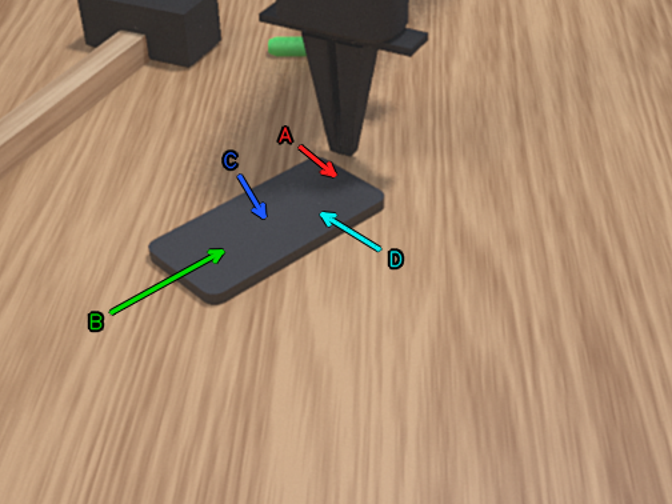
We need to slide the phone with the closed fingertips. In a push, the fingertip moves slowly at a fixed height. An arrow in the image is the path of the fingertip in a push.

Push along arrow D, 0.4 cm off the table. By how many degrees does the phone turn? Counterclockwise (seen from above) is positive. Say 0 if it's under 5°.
17
